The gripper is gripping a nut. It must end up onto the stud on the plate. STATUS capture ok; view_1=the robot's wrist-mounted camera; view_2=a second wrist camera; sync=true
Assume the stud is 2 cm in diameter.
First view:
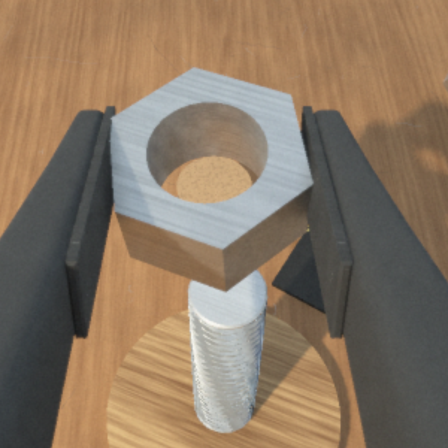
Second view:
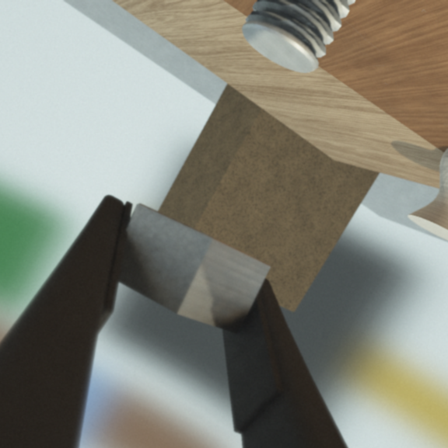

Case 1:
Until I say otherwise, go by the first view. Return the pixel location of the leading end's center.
(211, 201)
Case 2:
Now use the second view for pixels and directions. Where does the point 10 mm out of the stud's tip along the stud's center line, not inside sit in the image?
(255, 91)
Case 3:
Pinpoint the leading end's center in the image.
(200, 232)
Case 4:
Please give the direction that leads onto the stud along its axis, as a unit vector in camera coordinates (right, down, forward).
[0.49, -0.86, -0.16]
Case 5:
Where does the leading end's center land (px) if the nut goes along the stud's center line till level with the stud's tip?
(299, 56)
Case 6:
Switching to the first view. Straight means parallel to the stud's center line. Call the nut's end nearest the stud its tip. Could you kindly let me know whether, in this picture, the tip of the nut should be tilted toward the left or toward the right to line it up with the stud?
The tip should be tilted toward the left.
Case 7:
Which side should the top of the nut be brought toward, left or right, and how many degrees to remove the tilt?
Right, 2°
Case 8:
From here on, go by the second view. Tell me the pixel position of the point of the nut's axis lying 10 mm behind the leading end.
(182, 271)
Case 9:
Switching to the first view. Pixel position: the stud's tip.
(227, 290)
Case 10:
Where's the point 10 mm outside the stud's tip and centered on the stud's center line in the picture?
(228, 269)
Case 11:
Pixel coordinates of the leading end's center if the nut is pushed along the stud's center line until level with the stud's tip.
(212, 311)
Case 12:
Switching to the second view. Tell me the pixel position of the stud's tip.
(277, 50)
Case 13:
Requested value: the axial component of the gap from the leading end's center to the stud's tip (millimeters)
44.4 mm
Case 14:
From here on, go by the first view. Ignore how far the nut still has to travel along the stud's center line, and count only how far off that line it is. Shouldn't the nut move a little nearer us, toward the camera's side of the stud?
No
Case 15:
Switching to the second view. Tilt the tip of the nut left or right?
Right
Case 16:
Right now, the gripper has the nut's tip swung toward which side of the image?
Left
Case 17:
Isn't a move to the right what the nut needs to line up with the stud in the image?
No
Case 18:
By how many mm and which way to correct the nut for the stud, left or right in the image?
5.0 mm left
